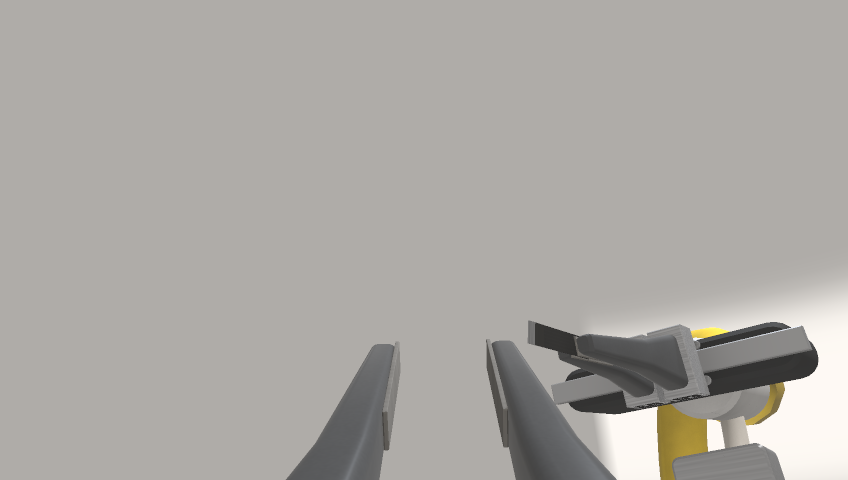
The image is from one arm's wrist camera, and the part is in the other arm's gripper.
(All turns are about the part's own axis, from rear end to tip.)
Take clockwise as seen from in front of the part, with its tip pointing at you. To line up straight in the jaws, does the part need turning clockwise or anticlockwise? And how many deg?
anticlockwise, 12°
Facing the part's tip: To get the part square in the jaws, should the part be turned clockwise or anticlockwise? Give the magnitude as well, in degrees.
anticlockwise, 12°
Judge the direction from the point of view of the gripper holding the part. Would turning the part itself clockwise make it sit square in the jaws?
yes
